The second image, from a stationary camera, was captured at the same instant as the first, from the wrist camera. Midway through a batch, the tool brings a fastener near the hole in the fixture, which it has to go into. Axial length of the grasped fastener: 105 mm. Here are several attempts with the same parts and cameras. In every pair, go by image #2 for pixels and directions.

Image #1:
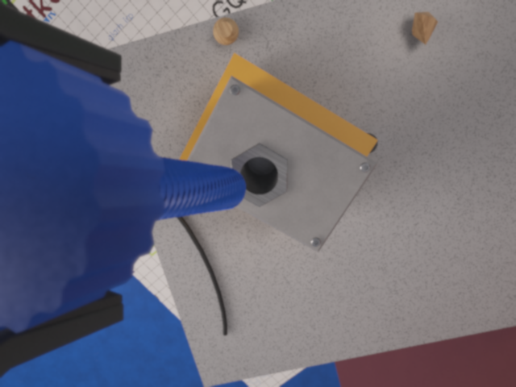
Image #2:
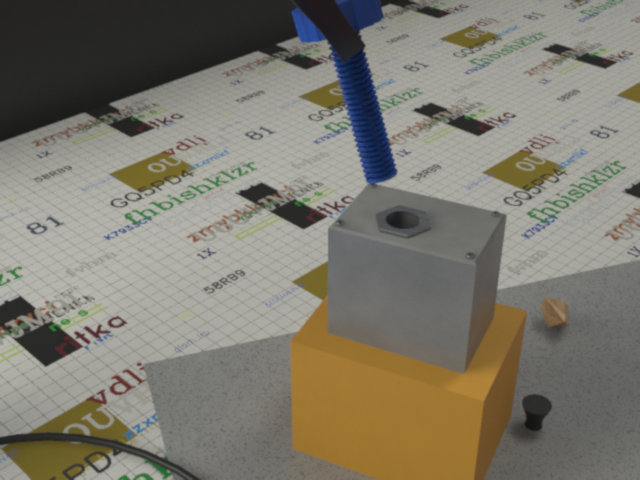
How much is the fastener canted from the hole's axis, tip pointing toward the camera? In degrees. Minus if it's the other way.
+10

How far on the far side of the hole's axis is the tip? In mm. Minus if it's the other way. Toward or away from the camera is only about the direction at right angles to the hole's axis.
-3

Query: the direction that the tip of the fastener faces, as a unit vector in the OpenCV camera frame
[0.27, 0.90, 0.35]

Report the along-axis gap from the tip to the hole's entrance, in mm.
30 mm

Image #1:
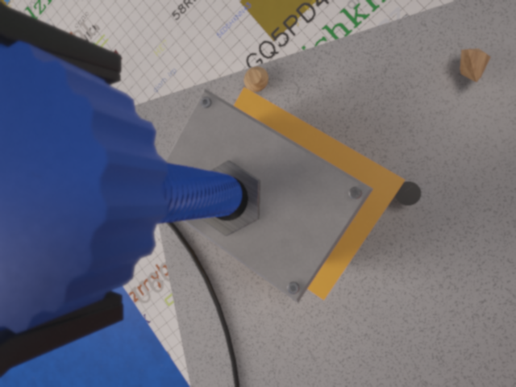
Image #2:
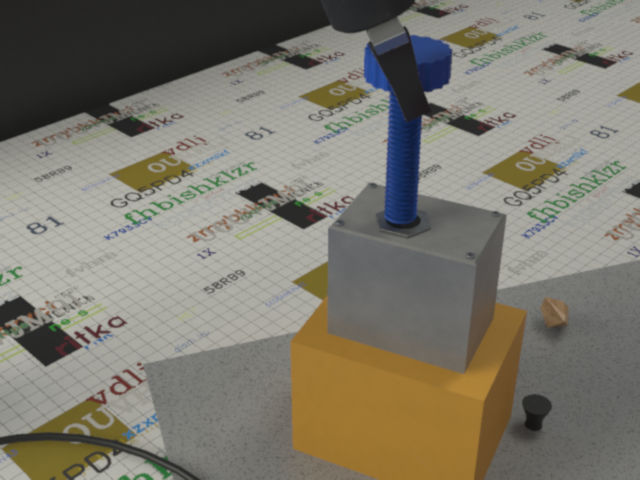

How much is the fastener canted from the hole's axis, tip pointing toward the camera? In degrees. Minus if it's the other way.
+2

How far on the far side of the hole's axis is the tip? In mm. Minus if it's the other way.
+1

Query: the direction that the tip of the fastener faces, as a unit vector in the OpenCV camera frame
[0.00, 0.86, 0.52]

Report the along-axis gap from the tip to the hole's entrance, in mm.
1 mm

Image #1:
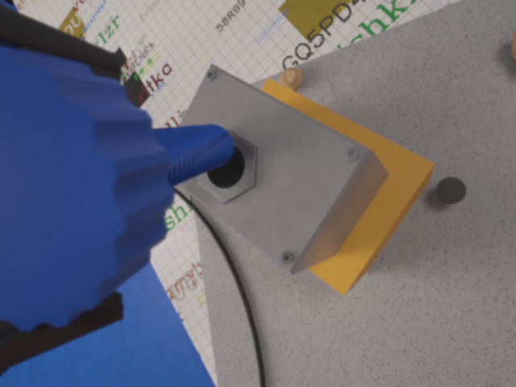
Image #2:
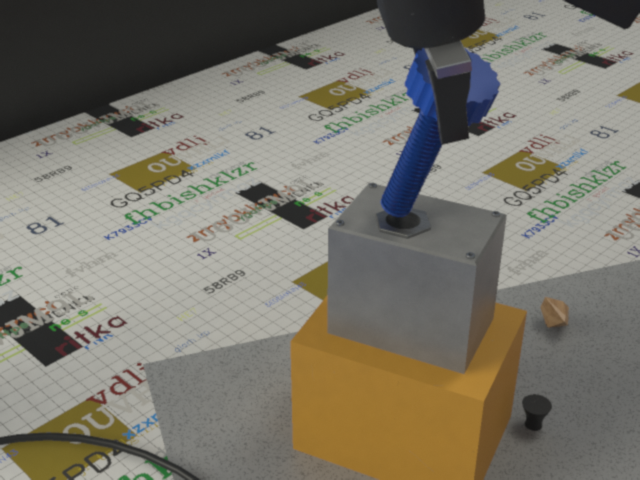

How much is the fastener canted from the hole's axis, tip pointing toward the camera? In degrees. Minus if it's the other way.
-14

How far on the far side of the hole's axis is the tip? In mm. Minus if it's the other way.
+8

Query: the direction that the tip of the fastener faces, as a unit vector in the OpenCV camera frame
[-0.25, 0.64, 0.72]

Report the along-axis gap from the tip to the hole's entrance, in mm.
5 mm

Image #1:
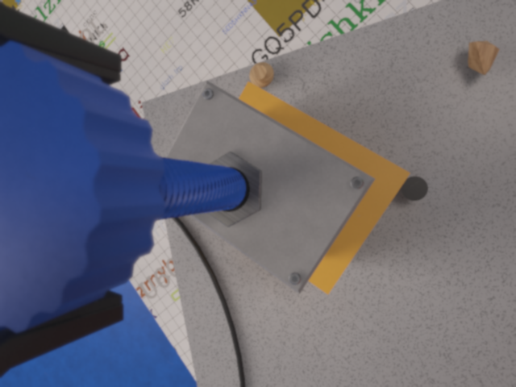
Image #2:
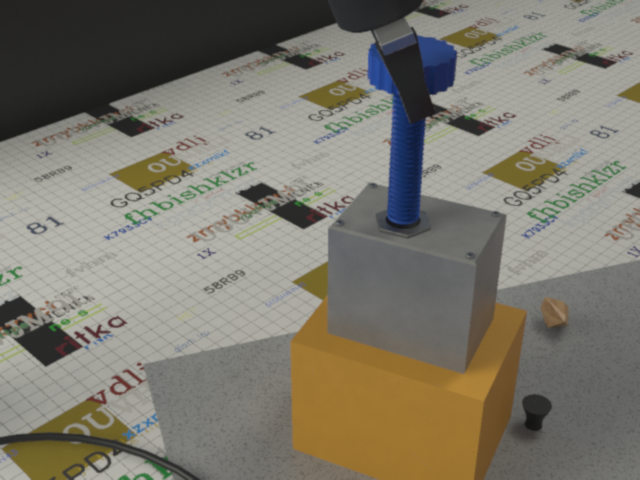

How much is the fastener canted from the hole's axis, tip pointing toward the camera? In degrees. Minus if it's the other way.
0

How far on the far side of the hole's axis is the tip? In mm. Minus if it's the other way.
+1

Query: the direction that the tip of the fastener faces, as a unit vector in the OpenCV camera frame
[0.00, 0.84, 0.54]

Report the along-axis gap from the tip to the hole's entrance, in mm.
2 mm
